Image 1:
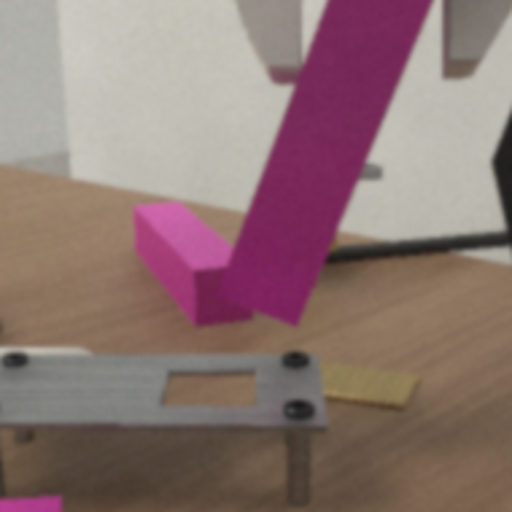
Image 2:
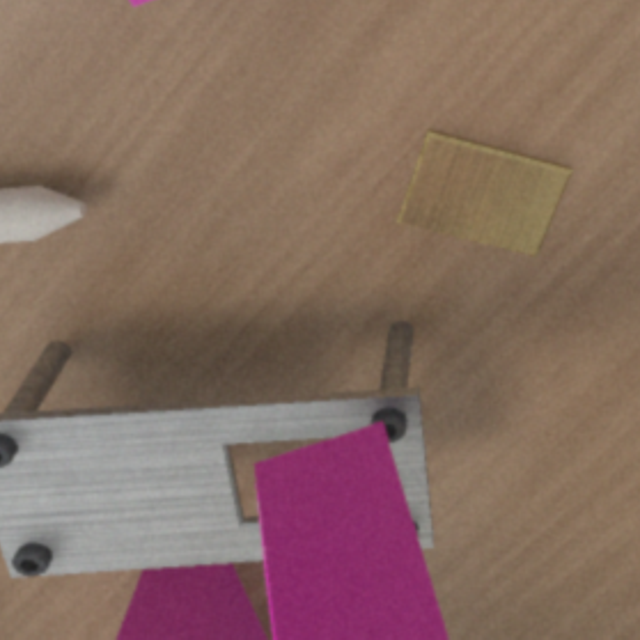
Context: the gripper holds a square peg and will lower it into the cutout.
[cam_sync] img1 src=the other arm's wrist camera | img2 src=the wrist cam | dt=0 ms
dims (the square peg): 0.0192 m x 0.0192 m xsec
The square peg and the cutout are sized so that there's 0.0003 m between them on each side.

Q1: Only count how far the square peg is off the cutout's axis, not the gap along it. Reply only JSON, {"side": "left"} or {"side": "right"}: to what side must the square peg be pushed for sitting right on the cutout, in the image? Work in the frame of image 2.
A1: {"side": "left"}

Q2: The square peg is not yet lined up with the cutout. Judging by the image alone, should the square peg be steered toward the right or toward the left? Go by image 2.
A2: Toward the left

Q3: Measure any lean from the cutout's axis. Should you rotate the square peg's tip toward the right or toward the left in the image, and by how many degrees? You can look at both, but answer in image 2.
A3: Toward the right, 20°

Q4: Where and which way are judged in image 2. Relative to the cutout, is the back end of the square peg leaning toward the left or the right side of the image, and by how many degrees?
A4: Toward the right side, 20 degrees

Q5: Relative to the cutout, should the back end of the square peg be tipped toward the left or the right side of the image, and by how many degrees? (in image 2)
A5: Toward the left side, 20 degrees

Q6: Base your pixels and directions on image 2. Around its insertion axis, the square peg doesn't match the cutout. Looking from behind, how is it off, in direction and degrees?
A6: Clockwise by 4°

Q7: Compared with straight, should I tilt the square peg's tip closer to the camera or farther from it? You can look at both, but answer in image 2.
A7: Closer to the camera.

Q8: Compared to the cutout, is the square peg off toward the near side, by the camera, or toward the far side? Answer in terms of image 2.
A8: Toward the near side, 19 mm.

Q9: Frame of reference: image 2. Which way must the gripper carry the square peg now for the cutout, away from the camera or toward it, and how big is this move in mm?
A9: Away from the camera, 19 mm.
